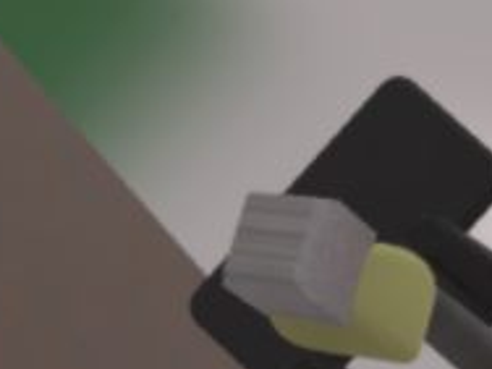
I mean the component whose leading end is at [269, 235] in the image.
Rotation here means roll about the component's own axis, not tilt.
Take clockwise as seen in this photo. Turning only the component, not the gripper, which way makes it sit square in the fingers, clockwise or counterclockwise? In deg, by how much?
31.8° clockwise
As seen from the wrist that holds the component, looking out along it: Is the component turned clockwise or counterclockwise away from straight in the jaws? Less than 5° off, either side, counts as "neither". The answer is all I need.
Clockwise
